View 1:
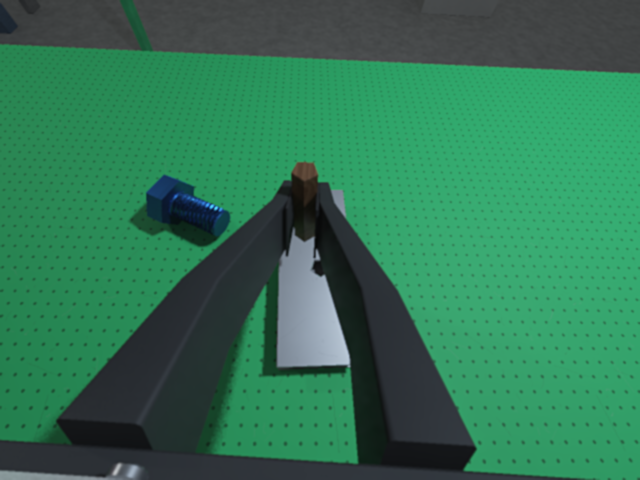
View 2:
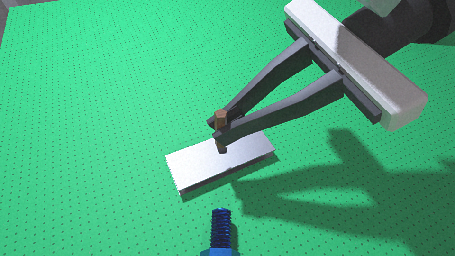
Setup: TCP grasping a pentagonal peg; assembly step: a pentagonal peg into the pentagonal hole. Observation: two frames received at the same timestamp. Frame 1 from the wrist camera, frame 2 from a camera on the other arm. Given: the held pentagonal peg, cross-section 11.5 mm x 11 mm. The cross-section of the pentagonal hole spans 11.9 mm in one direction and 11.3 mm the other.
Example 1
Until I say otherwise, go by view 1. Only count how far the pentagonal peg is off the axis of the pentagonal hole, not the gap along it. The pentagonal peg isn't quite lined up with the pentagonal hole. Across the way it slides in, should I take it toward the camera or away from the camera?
toward
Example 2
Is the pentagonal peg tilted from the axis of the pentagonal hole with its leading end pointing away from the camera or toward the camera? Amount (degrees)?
1° toward
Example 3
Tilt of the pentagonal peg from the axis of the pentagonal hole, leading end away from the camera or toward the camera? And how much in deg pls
1° toward
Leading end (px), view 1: (305, 233)
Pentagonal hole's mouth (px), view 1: (320, 267)
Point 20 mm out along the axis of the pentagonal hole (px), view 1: (322, 253)
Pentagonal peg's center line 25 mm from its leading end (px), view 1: (304, 207)
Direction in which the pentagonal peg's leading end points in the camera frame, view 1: [-0.02, 0.52, 0.85]
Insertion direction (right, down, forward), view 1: [-0.04, 0.50, 0.87]
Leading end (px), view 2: (220, 144)
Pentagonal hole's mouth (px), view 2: (222, 149)
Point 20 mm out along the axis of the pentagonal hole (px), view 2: (222, 139)
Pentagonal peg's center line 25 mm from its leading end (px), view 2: (220, 130)
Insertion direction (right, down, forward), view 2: [-0.04, 0.63, 0.78]
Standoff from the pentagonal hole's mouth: 29.6 mm
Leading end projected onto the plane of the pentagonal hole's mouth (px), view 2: (219, 159)
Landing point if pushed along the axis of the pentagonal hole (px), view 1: (303, 255)
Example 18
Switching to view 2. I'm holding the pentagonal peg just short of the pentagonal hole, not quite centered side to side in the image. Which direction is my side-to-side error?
Leftward.
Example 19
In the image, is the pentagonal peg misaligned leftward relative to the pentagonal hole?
Yes
